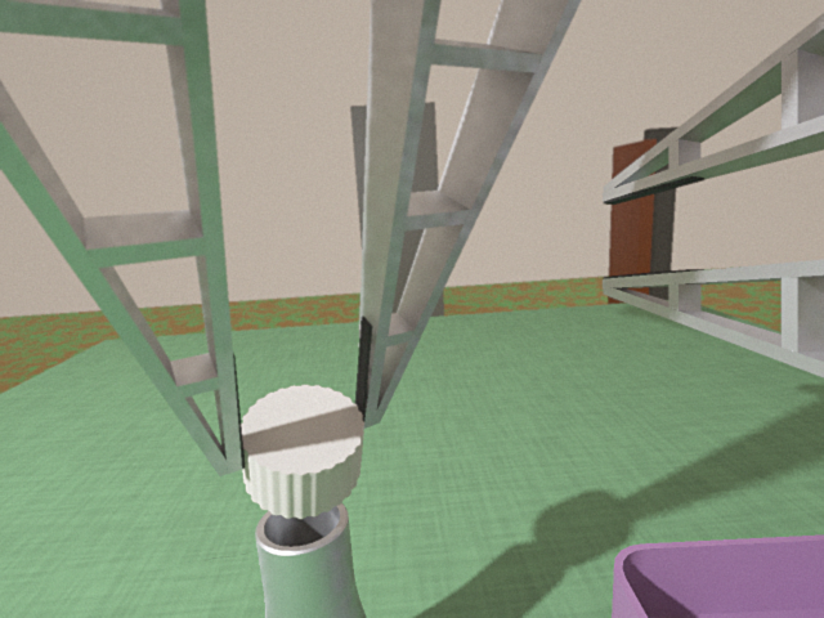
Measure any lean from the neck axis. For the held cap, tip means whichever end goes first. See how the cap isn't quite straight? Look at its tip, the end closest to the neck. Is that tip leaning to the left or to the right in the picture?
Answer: Left
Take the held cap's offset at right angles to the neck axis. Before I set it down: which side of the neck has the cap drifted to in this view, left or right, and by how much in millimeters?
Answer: Right, 1.8 millimeters
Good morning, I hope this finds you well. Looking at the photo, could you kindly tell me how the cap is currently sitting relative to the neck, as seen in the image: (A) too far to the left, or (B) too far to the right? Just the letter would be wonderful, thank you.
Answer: B
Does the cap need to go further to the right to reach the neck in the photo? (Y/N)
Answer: N
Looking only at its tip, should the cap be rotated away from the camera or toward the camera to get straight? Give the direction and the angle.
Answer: Toward the camera, 21°
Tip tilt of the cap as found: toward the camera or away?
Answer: As found, the tip is tilted 21° away from the camera.
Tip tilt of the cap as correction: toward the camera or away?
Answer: As correction, the tip should be tilted 21° toward the camera.
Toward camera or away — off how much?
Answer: 2.0 mm away from the camera.
